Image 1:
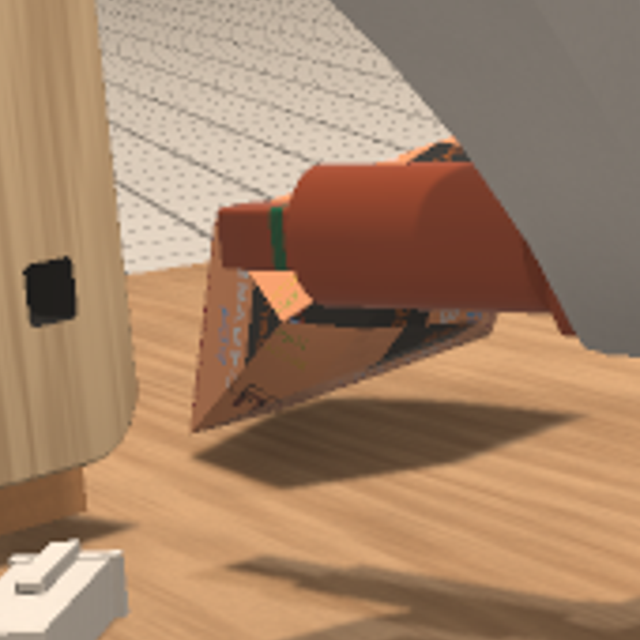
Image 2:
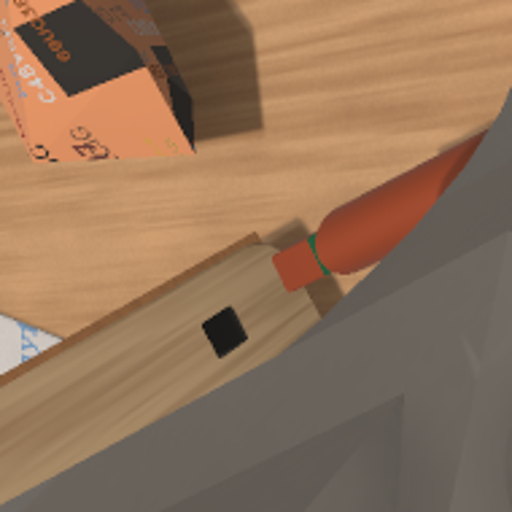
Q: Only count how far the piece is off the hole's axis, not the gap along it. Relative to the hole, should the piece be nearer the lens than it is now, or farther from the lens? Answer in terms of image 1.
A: Nearer

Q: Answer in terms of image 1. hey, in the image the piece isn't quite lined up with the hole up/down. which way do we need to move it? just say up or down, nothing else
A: down

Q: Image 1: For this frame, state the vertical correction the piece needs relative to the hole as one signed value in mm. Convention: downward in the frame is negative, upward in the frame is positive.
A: -6.5 mm

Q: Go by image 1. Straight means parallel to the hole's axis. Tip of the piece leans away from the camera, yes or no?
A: Yes

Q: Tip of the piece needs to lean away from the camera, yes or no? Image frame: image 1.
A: No

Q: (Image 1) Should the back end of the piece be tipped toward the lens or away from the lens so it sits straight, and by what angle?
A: Away from the lens, 2.2°
